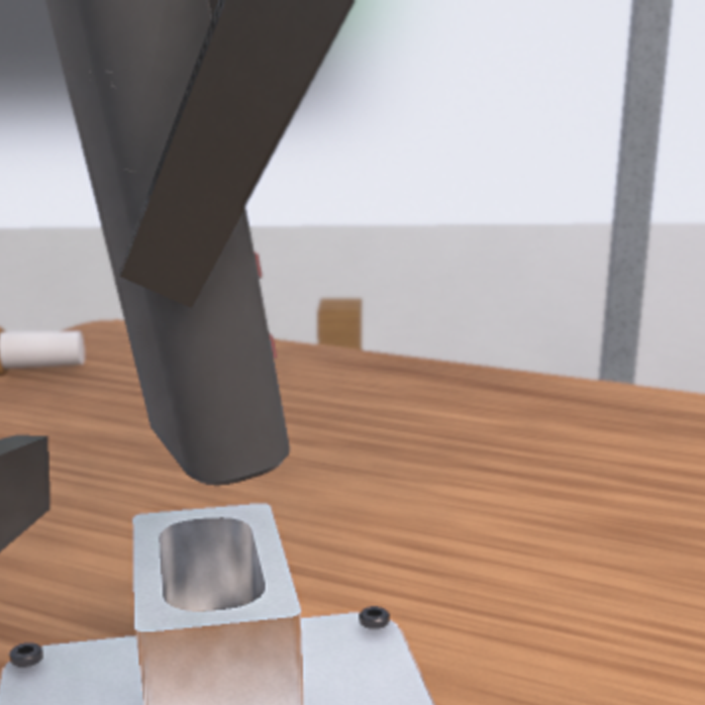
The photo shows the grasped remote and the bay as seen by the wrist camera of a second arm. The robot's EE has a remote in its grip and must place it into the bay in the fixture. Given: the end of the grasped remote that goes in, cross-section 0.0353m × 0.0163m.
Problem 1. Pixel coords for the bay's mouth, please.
(209, 560)
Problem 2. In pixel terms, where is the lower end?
(218, 443)
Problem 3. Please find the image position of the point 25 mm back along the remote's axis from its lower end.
(185, 291)
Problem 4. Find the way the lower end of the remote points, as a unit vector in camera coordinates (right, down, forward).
[0.14, 0.87, 0.47]
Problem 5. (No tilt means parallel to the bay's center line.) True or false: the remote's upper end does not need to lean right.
false
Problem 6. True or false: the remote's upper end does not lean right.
true
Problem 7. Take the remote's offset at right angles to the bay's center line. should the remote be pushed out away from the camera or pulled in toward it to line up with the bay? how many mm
pushed out away from the camera, 9.0 mm
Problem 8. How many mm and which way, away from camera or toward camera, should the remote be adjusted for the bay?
9.0 mm away from the camera.
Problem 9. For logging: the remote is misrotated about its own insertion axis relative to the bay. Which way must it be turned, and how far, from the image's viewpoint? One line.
clockwise 12 degrees
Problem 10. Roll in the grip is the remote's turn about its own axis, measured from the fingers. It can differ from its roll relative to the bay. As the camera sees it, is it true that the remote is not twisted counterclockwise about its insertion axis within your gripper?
No
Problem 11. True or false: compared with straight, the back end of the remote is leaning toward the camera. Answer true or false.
true
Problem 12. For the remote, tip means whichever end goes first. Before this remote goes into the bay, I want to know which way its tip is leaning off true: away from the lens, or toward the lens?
Away from the lens
